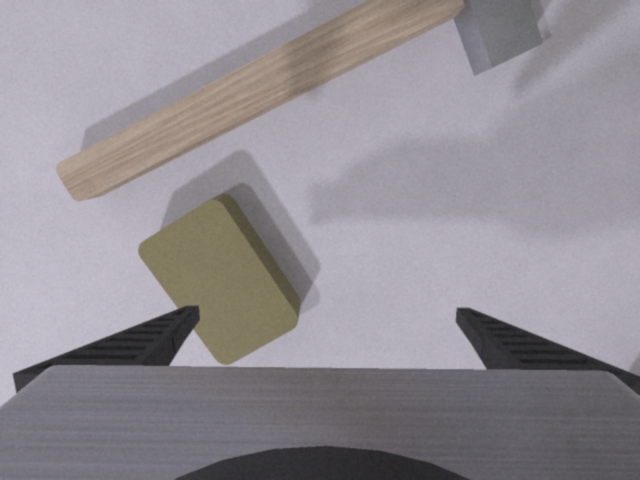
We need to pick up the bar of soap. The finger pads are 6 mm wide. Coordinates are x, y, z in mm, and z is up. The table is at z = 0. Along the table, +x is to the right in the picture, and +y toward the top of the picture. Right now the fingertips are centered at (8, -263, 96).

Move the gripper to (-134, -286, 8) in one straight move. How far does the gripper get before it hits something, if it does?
About 134 mm

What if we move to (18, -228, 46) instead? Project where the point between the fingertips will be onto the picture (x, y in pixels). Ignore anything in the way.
(347, 207)

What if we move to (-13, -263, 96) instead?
(275, 313)
